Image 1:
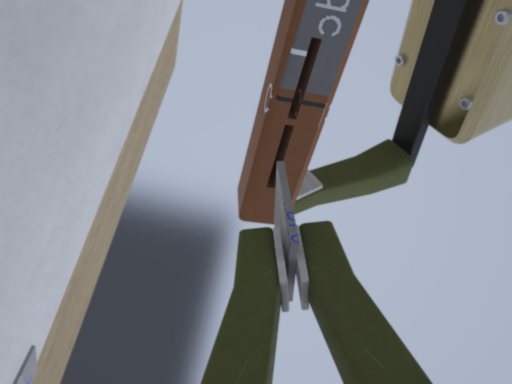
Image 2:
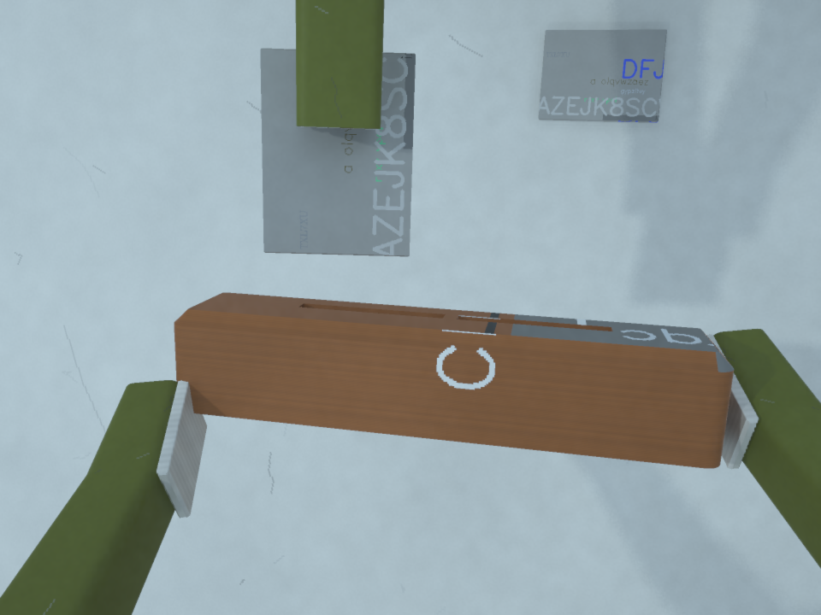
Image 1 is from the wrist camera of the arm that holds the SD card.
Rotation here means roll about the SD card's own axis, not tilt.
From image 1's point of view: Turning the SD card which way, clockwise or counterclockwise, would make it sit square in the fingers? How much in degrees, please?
Counterclockwise, 5.3°

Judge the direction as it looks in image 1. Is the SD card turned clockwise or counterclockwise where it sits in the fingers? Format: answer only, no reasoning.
Clockwise

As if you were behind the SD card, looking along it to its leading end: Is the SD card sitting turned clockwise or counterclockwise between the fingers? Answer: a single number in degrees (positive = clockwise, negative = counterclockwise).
5.3

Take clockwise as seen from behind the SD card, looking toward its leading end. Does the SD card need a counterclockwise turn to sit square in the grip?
Yes
